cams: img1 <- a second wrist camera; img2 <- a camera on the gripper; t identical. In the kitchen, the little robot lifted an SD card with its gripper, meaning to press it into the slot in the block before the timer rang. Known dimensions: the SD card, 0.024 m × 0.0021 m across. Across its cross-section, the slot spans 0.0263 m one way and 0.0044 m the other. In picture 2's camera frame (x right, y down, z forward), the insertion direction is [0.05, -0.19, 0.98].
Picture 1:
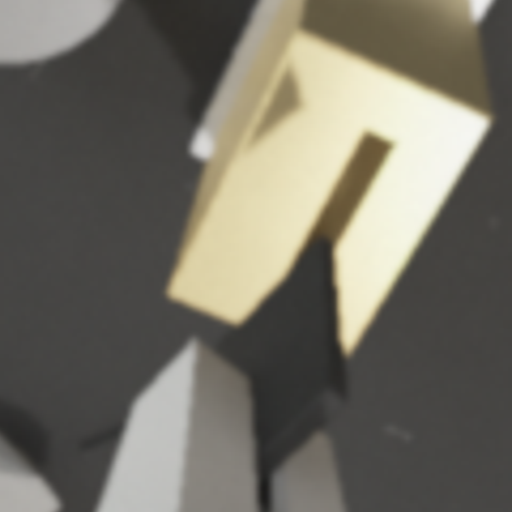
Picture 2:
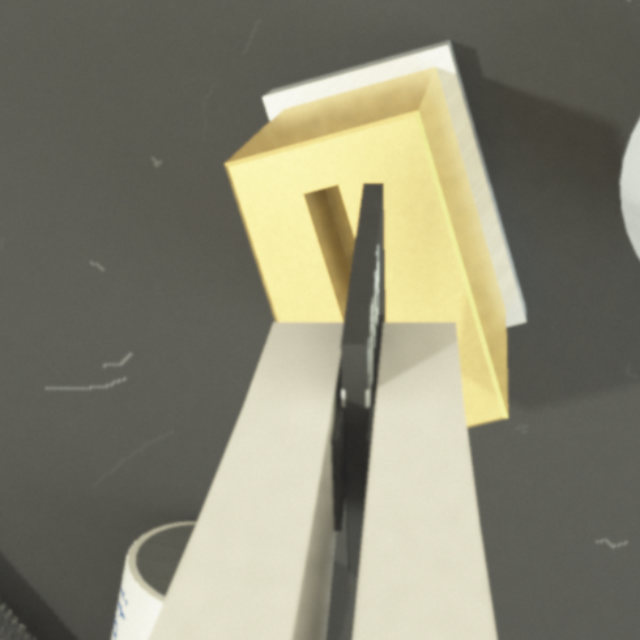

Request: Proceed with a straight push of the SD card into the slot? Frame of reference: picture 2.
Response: Not yet. Swing the SD card's rear end 6° left and 9° toward the camera, pivoting on its leading end. Twist it 16° counterclockwise, as seen from its rear end. Move the SD card 2 mm left and 7 mm away from the camera. Then slide it straight in.
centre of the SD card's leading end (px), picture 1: (254, 317)
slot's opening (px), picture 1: (332, 223)
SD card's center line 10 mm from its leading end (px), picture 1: (251, 362)
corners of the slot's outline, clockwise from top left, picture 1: (364, 126), (399, 142), (302, 311), (270, 297)
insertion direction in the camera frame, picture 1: [0.08, -0.52, 0.85]
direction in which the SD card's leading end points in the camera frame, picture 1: [0.00, -0.37, 0.93]
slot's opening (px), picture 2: (352, 292)
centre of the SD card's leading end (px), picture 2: (375, 287)
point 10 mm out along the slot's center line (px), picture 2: (342, 320)
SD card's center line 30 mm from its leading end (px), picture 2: (359, 462)
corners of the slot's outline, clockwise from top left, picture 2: (303, 193), (338, 184), (401, 388), (366, 397)
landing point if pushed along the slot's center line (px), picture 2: (389, 243)
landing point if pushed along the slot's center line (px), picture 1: (269, 233)
